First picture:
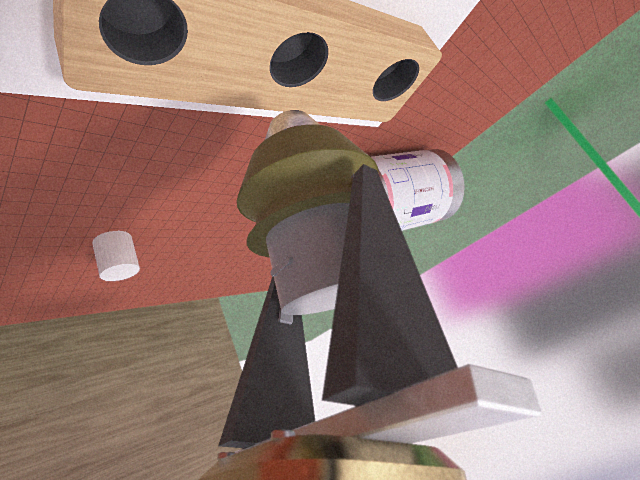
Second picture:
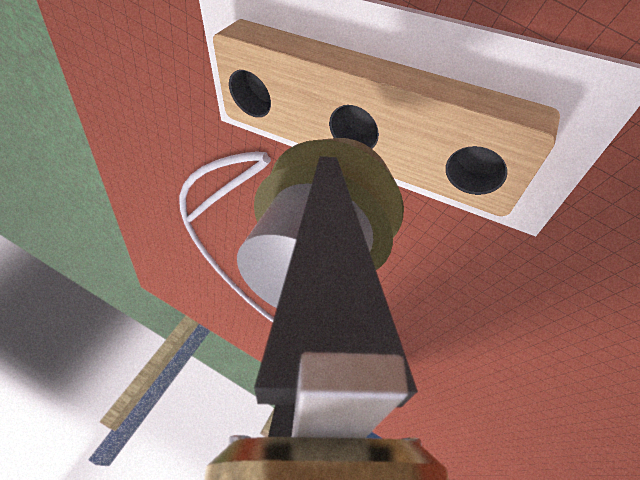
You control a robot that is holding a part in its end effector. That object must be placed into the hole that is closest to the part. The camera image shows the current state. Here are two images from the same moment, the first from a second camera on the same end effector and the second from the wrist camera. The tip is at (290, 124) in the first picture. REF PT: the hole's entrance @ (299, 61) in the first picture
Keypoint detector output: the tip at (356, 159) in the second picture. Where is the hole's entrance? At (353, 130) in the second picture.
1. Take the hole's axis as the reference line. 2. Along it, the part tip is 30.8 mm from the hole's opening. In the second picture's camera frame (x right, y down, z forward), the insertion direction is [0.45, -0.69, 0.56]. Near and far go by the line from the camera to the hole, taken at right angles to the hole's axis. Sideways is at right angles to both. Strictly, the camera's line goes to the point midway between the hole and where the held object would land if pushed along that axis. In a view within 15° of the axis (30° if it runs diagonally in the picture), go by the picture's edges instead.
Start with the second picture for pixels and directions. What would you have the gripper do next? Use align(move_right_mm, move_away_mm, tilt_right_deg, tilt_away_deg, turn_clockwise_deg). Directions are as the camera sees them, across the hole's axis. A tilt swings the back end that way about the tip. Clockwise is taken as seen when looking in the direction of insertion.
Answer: align(-9.8, 13.4, -4, 8, 0)
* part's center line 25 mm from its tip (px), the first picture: (304, 175)
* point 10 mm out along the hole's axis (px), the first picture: (308, 77)
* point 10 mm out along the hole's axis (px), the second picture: (345, 140)
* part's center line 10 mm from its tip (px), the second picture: (350, 171)
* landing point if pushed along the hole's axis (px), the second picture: (381, 124)
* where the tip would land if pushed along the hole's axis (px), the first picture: (264, 72)
